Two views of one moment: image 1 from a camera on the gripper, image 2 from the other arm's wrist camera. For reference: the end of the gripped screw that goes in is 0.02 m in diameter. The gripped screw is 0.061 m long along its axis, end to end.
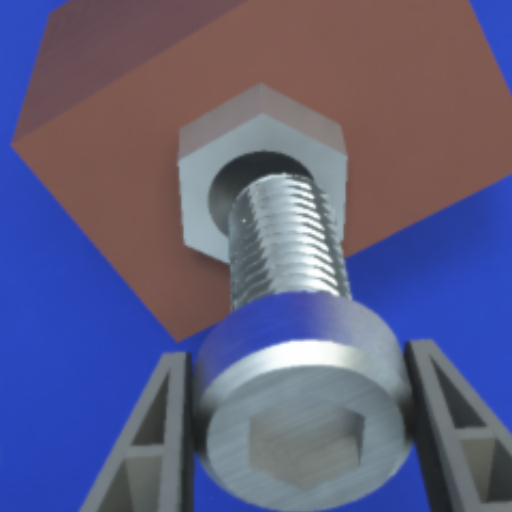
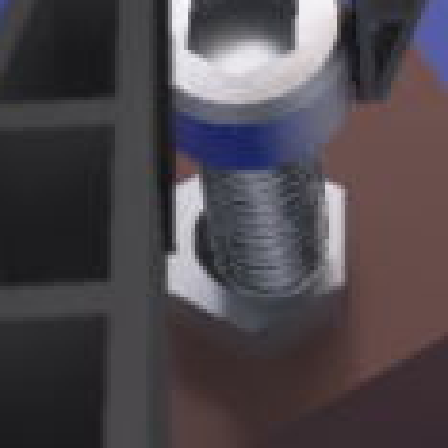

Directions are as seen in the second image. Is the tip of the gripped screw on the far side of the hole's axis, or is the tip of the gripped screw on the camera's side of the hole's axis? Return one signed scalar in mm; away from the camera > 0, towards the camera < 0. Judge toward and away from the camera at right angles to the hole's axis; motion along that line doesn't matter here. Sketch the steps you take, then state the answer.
The second image: tip at (271, 248), hole at (253, 236)
The first image: tip at (281, 219), hole at (263, 201)
Let g be the gap along the axis, d the offset away from the second image's camera, and s the offset to the right in the second image
s ≈ 2.8 mm
In the second image it looks -2.3 mm out along the axis: 0.47 g + 0.88 d - 0.01 s = -2.3
In the first image it looks 3.5 mm out along the axis: 0.51 g - 0.86 d - 0.07 s = 3.5
Solving: g = 1.5 mm, d = -3.4 mm
Answer: -3.4

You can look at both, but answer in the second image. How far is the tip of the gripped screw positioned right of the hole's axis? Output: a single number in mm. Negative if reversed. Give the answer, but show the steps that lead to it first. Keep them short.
Tip at (271, 248), hole at (253, 236)
Gap along the axis ≈ 1.5 mm
Pushed straight in, it lands at (272, 252)
Its miss has a component of 16.6 px right
Scale that way ≈ 6.03 px/mm
Offset = 16.6 / 6.03 = 2.8 mm
Answer: 2.8

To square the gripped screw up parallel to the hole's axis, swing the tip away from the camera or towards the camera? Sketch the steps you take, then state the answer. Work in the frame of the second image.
If it were straight, the gripped screw would be seen about 28° from end-on
It's seen about 30° from end-on
Its rear end leans 30 - 28 = 2° away from the camera, so its tip points towards the camera
Answer: away
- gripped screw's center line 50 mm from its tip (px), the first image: (300, 390)
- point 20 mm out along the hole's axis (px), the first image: (268, 263)
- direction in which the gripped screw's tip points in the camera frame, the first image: [-0.05, -0.63, 0.77]
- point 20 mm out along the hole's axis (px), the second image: (243, 175)
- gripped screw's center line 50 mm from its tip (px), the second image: (248, 70)
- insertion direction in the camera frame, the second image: [0.07, 0.62, 0.78]
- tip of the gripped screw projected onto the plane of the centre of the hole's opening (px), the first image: (281, 215)
